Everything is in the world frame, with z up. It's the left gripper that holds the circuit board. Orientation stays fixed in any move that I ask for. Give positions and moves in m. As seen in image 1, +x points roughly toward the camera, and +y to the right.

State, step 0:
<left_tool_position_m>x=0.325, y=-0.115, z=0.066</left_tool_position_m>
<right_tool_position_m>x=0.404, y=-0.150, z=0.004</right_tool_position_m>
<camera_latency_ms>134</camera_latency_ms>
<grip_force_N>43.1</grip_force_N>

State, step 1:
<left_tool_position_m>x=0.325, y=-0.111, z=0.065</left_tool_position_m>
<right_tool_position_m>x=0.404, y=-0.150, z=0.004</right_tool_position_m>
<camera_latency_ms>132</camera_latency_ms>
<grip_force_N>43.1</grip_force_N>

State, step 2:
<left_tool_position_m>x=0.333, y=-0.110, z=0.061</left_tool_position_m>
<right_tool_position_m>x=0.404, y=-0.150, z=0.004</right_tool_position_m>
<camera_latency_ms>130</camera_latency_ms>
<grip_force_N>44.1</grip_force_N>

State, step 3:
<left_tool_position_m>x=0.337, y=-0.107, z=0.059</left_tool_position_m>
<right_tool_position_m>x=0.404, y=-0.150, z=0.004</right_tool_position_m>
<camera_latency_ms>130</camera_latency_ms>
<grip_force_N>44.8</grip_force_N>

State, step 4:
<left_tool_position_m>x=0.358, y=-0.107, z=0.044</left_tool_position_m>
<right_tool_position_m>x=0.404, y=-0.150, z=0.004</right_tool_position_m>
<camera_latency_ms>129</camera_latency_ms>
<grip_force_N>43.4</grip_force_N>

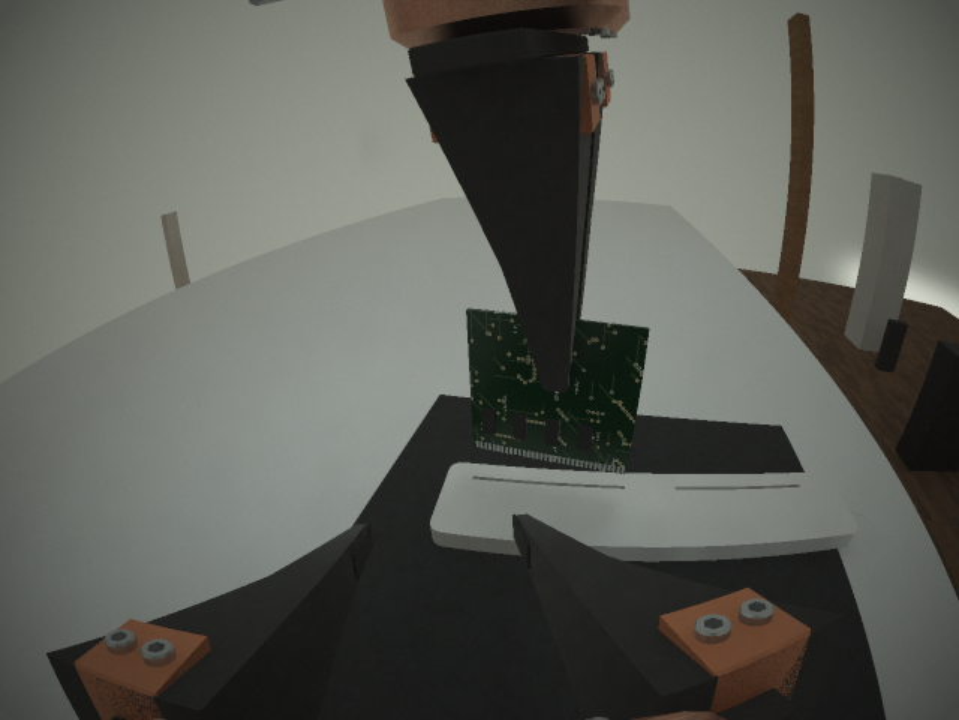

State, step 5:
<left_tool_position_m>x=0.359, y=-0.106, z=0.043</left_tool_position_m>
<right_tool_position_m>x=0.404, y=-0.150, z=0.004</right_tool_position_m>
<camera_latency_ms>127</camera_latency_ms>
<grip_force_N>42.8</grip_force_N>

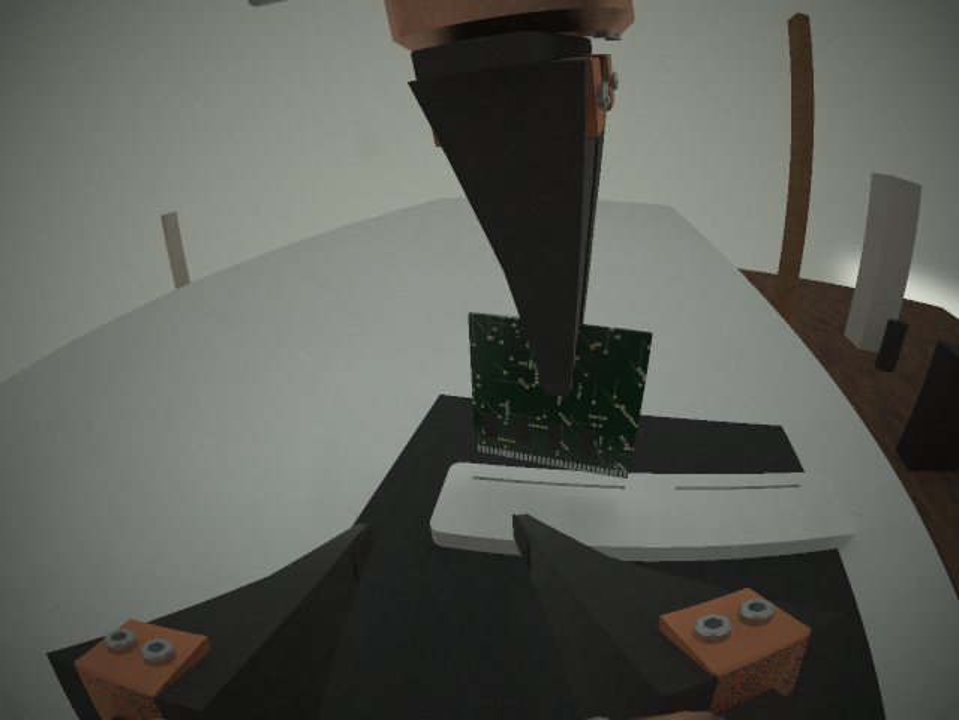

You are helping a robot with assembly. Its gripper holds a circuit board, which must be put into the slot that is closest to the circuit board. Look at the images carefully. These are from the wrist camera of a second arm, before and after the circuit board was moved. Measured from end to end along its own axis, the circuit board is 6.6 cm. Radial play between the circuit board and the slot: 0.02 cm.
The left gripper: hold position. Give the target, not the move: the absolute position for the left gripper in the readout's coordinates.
x=0.359, y=-0.106, z=0.043
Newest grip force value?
42.8 N
